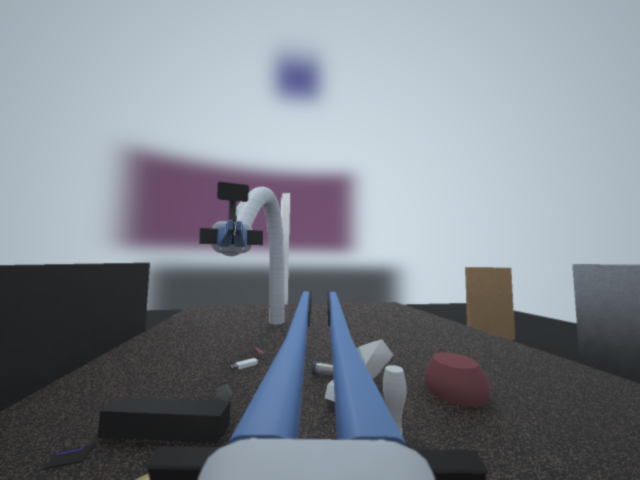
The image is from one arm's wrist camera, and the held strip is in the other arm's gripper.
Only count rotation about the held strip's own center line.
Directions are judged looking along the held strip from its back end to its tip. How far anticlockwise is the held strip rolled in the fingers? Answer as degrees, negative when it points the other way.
+7
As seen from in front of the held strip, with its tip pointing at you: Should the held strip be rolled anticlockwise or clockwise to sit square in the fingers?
Anticlockwise
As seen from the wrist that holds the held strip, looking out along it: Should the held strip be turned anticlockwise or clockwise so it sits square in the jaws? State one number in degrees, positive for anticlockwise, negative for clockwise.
-7
